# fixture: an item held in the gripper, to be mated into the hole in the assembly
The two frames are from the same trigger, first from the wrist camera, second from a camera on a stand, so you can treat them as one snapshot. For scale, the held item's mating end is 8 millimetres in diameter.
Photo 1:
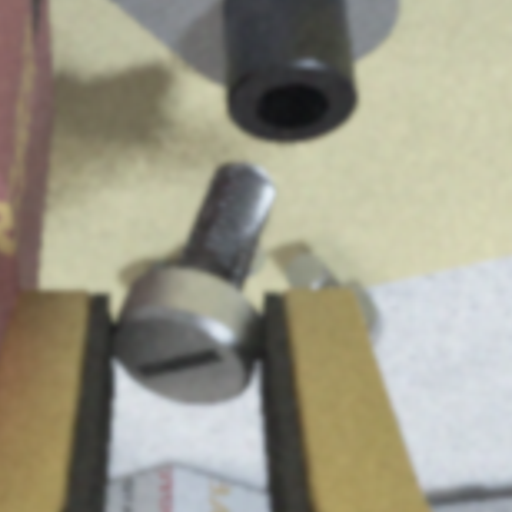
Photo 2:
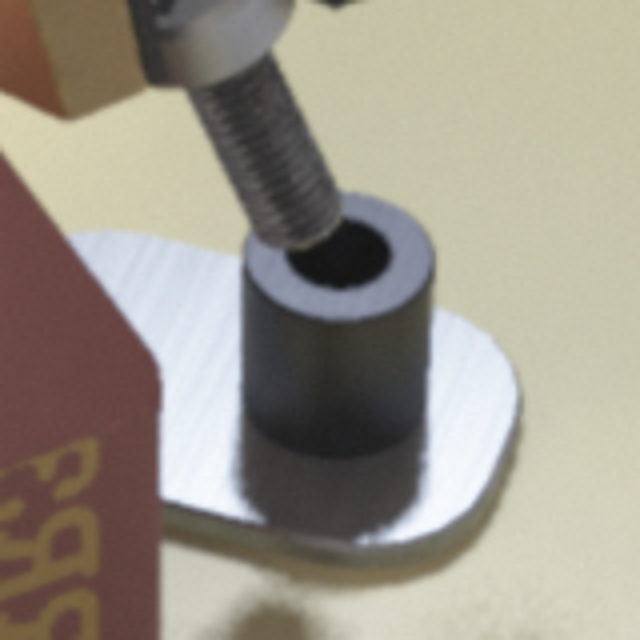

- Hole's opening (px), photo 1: (292, 107)
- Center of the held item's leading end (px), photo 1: (244, 184)
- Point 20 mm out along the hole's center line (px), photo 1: (303, 250)
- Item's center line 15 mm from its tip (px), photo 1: (210, 274)
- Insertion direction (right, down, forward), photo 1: [-0.01, -0.85, 0.53]
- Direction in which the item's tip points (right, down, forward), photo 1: [0.27, -0.66, 0.70]
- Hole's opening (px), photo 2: (338, 253)
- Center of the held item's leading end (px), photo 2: (300, 218)
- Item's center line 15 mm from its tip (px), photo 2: (235, 85)
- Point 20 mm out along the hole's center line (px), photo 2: (344, 73)
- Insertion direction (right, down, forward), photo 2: [0.02, 0.79, 0.61]
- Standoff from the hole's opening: 0.92 cm
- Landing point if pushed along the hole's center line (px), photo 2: (298, 300)
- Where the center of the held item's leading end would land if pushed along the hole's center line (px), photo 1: (241, 121)

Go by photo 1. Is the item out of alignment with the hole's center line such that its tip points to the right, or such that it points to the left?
Right

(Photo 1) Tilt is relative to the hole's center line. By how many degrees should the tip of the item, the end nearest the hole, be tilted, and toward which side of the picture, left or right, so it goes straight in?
15° to the left

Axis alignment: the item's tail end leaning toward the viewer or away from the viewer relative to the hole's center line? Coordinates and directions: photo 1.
Toward

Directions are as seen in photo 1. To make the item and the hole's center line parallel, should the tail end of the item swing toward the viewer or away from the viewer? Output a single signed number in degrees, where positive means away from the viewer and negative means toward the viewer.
16

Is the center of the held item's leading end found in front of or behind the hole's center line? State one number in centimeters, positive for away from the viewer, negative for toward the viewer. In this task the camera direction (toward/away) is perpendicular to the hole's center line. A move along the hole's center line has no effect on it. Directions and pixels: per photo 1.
0.23

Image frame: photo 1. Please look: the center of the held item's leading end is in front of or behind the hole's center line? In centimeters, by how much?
0.23 cm behind
